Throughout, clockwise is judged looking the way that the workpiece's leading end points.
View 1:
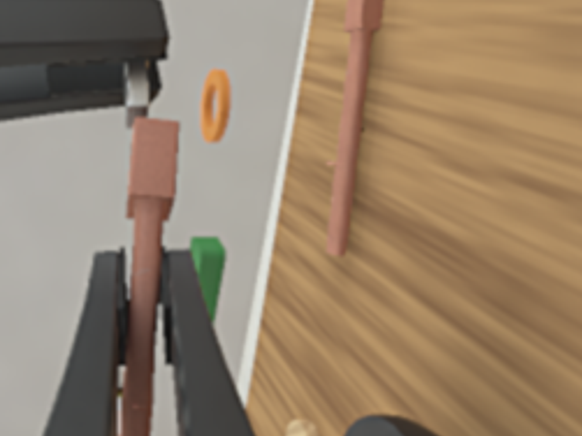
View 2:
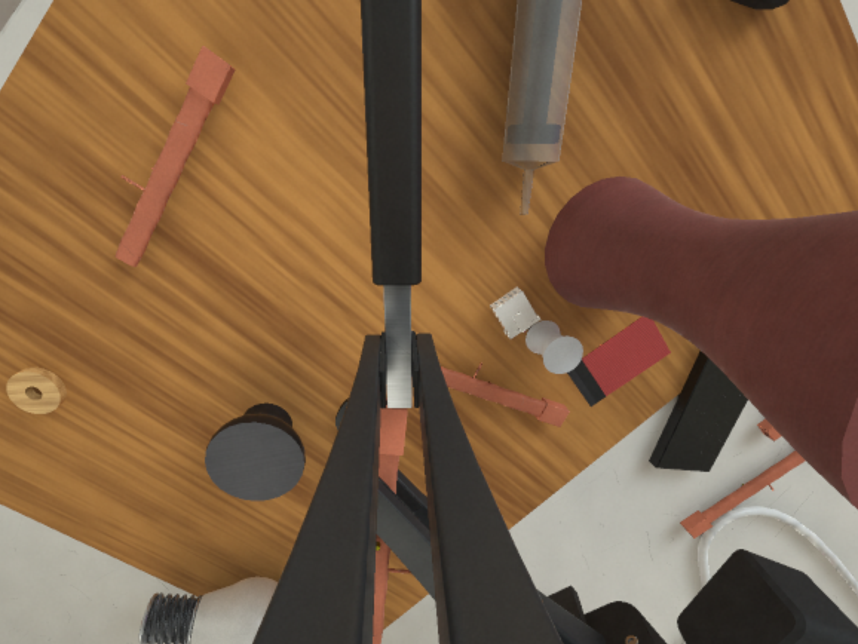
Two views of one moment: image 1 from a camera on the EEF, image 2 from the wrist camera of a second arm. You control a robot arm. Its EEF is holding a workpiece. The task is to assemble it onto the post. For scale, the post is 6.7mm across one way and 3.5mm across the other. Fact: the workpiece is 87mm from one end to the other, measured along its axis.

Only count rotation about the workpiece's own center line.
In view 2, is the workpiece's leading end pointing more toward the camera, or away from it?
toward
